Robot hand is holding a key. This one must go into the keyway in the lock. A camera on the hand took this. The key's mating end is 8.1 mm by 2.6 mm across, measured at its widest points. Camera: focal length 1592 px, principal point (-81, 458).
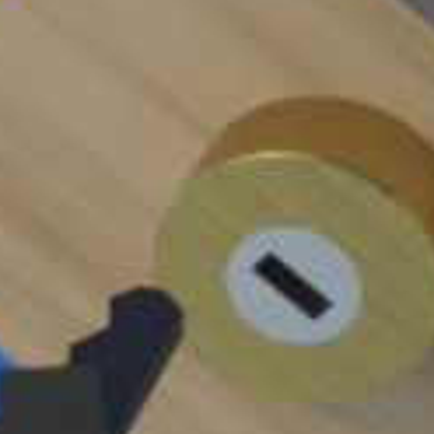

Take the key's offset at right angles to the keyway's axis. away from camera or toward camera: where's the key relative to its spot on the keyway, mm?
toward camera, 6.0 mm
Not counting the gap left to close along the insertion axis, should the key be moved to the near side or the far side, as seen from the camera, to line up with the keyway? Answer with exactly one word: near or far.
far
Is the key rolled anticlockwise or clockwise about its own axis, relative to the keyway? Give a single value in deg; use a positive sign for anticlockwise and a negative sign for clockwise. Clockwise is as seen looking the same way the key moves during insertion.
36
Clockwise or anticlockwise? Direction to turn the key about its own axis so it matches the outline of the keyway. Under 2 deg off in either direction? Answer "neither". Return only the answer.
Clockwise
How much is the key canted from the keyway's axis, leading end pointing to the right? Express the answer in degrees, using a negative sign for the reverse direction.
0
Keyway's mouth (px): (292, 286)
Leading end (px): (151, 299)
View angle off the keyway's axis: 35 deg
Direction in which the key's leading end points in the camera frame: [0.41, -0.58, 0.70]
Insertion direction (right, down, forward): [0.42, -0.59, 0.68]
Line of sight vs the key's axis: 36 deg
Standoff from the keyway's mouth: 2.09 cm
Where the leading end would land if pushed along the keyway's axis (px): (218, 191)
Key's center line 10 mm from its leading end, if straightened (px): (115, 358)
